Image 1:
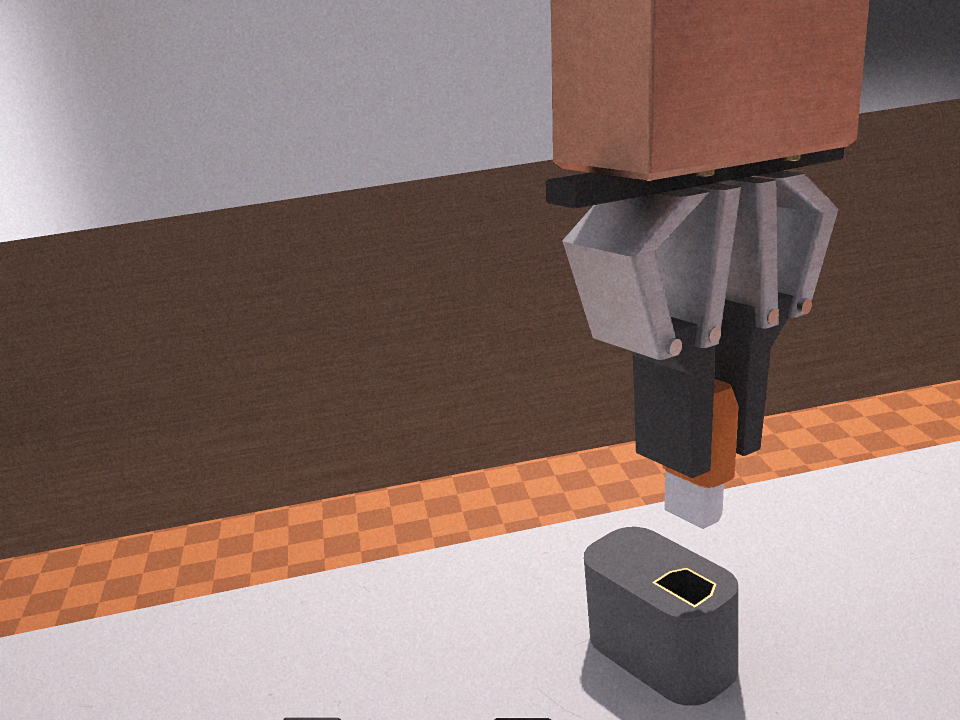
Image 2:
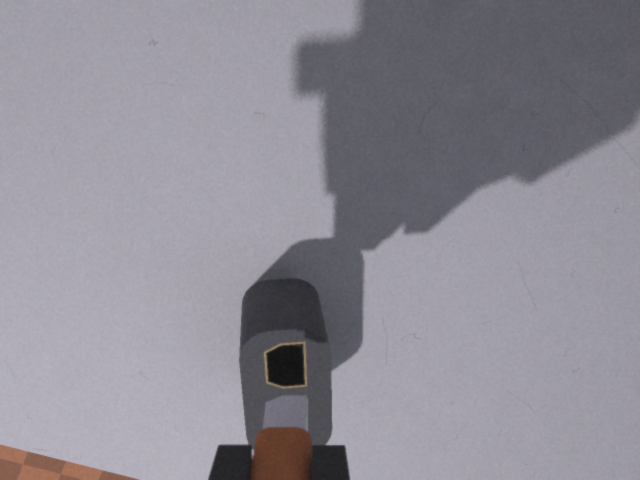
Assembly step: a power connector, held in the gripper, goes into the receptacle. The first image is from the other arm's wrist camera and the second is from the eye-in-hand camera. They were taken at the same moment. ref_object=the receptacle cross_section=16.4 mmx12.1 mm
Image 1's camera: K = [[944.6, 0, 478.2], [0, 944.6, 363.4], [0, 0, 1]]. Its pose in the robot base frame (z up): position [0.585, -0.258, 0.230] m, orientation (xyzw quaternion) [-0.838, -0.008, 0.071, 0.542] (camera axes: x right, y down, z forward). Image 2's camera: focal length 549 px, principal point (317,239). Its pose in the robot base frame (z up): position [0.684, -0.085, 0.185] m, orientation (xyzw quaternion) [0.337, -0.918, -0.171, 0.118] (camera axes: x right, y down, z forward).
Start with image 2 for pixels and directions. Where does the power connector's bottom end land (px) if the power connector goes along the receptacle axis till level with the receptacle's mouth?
(282,357)
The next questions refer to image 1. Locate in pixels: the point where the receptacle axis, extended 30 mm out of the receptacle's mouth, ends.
(685,506)
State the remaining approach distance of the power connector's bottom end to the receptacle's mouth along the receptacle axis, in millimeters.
28.2 mm
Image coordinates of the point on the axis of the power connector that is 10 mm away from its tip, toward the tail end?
(697,484)
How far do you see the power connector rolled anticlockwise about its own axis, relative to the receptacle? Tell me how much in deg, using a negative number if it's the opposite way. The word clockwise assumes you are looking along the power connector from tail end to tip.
-2
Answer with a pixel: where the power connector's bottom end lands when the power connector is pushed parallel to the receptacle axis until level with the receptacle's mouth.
(697,588)
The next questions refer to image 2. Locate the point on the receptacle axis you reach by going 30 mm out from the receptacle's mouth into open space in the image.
(291,431)
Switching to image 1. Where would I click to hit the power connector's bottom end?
(696,514)
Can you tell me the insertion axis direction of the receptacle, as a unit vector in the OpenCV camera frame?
[0.11, 0.91, 0.40]
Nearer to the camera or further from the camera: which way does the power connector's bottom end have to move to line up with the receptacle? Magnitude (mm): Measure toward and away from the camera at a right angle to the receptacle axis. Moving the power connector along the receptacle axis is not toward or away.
1.6 mm further
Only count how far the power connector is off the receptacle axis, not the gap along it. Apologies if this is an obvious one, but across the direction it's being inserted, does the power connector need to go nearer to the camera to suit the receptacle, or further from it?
further
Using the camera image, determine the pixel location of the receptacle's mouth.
(687,585)
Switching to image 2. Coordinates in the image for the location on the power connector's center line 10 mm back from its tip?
(285,444)
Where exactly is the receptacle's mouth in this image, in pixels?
(285,366)
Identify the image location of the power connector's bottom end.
(286,417)
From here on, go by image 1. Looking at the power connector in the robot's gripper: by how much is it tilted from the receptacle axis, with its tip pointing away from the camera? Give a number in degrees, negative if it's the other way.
-5
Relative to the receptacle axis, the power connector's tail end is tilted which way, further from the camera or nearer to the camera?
Further
